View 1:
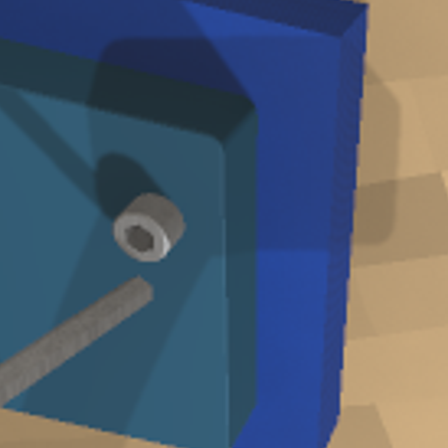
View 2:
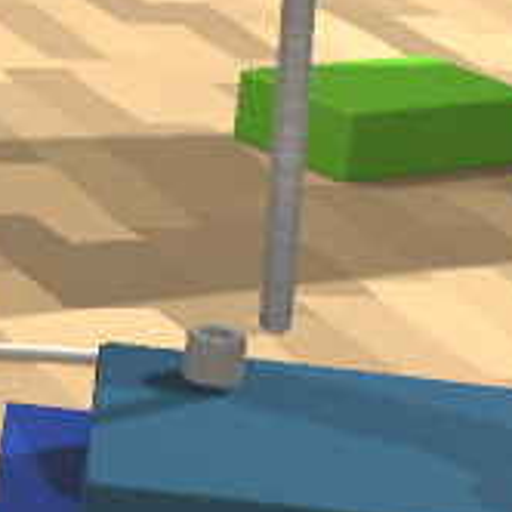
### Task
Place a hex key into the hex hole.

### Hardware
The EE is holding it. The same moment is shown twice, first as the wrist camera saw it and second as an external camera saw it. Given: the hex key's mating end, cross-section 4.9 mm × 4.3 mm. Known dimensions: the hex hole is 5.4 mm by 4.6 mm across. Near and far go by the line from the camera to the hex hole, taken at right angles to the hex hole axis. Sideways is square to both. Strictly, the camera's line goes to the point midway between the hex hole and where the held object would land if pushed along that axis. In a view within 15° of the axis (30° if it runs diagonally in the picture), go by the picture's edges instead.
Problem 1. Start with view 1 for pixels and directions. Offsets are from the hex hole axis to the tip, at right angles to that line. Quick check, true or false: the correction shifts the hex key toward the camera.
True
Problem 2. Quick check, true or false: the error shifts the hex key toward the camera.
False
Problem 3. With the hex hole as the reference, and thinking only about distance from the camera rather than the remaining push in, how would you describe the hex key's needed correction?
Closer to the camera
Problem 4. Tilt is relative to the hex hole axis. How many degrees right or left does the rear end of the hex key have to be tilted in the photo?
11° right.
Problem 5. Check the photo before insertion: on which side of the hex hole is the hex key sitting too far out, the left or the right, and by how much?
The right, 5 mm
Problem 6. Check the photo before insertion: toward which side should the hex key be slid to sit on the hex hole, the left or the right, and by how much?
The left, 5 mm
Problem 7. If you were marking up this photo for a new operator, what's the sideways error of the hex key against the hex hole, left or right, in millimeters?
Right, 5 mm
